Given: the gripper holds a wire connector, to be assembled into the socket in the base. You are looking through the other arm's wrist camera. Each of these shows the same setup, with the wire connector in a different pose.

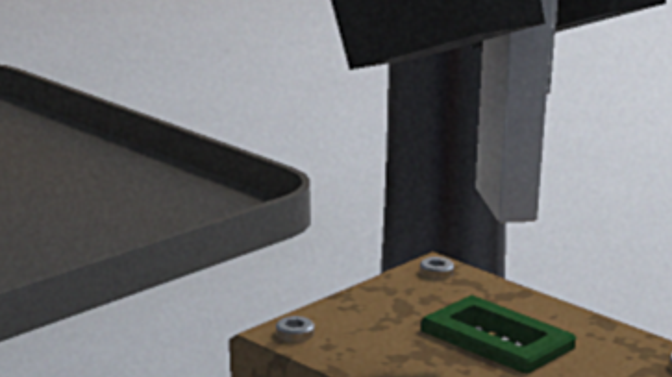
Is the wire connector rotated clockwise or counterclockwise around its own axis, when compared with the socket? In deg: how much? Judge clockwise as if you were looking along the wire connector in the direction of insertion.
Clockwise, 37°

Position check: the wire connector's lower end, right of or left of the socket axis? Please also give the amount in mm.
0.0 mm

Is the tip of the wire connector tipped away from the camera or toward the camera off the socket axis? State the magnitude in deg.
0°

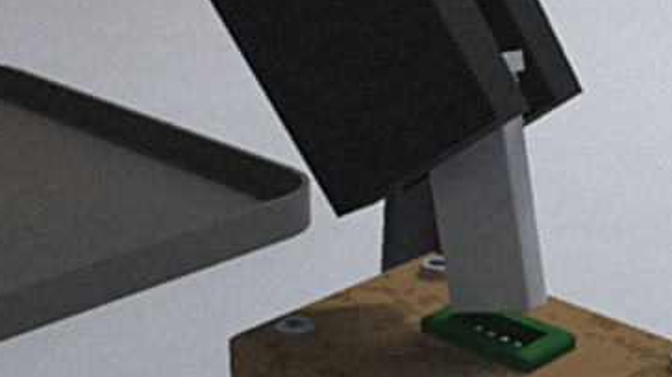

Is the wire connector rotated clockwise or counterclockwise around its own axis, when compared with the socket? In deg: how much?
Counterclockwise, 6°

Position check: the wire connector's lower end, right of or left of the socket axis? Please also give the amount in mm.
0.0 mm

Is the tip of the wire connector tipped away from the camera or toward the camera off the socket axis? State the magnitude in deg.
Toward, 13°

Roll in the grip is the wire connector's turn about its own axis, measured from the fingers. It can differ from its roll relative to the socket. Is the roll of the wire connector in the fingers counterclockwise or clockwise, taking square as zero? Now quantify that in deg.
Clockwise, 8°

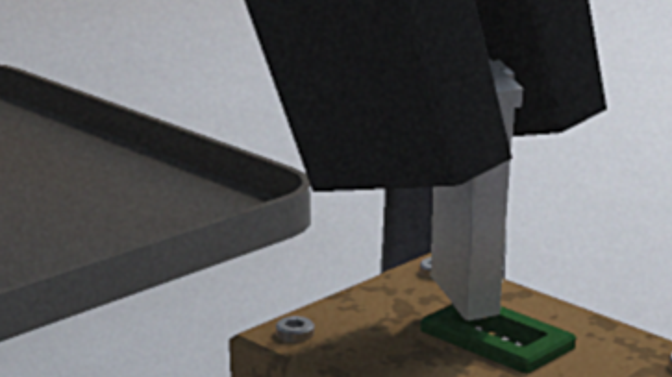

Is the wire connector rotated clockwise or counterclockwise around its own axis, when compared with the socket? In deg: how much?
Clockwise, 26°

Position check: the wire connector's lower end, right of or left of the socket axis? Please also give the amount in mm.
Left, 4.2 mm

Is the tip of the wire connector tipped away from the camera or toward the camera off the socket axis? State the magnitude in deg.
Away, 7°

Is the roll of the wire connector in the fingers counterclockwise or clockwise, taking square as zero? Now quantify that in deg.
Clockwise, 26°

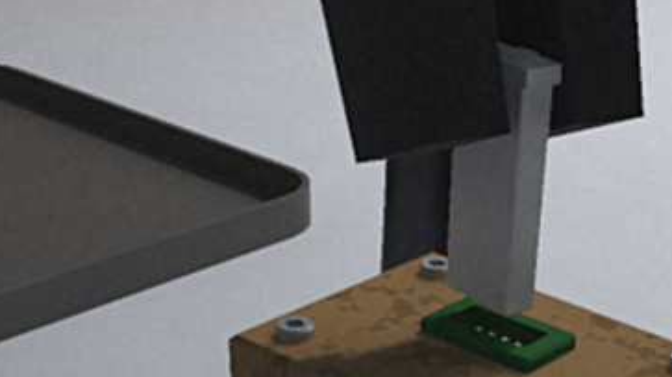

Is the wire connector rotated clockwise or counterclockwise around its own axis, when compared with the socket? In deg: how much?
Clockwise, 11°

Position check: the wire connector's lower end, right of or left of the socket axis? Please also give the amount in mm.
Left, 1.3 mm

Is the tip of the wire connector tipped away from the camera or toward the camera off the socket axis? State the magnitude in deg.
Toward, 1°

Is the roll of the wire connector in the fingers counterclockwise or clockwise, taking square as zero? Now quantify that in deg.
Counterclockwise, 13°

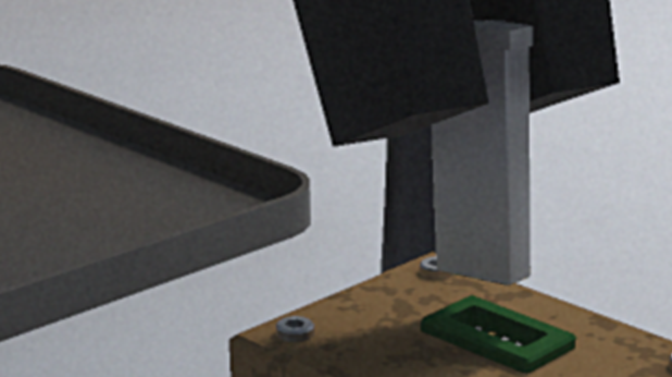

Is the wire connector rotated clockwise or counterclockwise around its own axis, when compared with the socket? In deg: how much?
Counterclockwise, 1°

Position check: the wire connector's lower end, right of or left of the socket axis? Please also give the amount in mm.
Left, 2.1 mm

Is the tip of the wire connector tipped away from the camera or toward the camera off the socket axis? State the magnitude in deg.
Toward, 6°

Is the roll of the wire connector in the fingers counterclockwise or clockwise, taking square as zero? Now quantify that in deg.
Counterclockwise, 22°

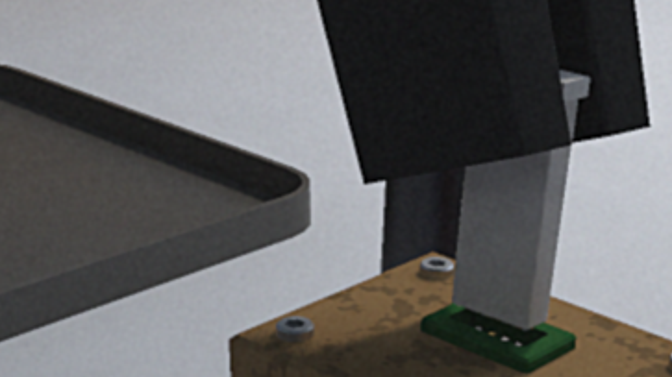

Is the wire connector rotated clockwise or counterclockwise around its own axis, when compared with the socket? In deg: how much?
Counterclockwise, 3°

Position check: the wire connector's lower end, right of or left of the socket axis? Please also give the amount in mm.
0.0 mm

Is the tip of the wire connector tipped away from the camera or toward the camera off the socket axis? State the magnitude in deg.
Toward, 4°

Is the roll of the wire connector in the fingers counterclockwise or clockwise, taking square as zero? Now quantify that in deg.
Counterclockwise, 3°

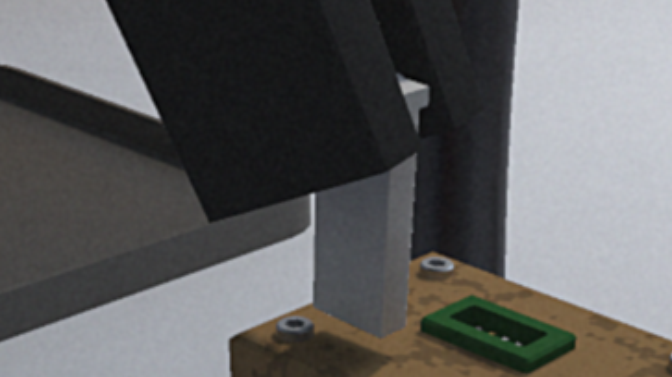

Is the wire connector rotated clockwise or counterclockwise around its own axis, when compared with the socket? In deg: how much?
0°

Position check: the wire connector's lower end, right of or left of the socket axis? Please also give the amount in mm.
Left, 16.3 mm

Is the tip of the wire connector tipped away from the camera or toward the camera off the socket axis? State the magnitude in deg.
Away, 1°

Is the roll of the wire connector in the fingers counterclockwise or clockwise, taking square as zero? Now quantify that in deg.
Clockwise, 16°

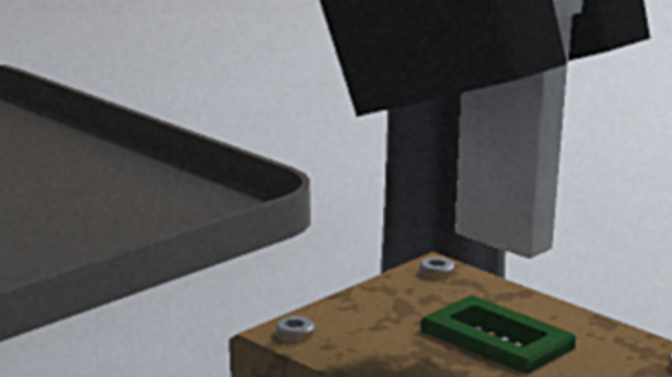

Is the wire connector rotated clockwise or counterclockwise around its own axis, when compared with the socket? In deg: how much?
0°

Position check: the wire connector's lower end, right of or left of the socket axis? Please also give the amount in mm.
0.0 mm

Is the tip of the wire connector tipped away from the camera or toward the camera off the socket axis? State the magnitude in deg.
0°

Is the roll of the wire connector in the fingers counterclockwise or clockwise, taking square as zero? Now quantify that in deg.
0°
